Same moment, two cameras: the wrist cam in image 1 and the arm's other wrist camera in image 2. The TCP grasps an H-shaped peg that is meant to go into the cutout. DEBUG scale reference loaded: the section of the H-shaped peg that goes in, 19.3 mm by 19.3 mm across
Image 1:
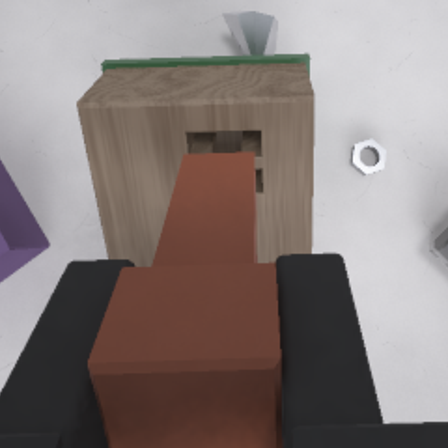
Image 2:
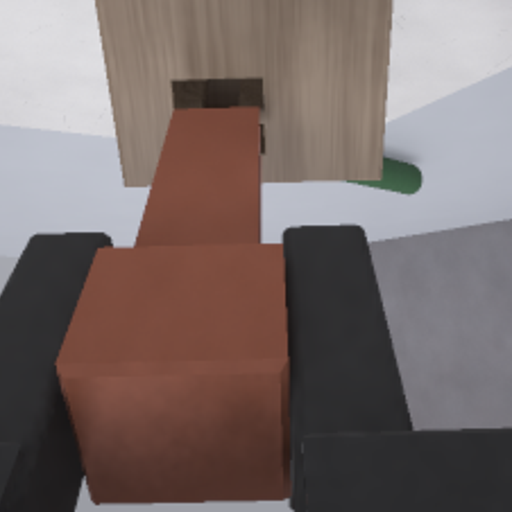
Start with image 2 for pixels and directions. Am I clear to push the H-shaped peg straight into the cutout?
Yes. It's lined up and straight, so push it straight in.
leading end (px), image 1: (221, 183)
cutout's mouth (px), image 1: (225, 164)
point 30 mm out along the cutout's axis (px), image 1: (217, 231)
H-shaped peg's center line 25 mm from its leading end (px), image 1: (213, 245)
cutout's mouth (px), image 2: (219, 118)
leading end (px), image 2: (218, 144)
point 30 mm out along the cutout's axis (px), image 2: (209, 199)
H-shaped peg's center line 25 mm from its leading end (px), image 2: (209, 220)
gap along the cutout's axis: 10.3 mm
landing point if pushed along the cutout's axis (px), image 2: (221, 120)
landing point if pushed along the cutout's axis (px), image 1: (223, 163)
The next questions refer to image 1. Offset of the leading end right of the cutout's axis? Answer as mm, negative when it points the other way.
-0.6
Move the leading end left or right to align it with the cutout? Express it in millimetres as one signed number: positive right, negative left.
0.6
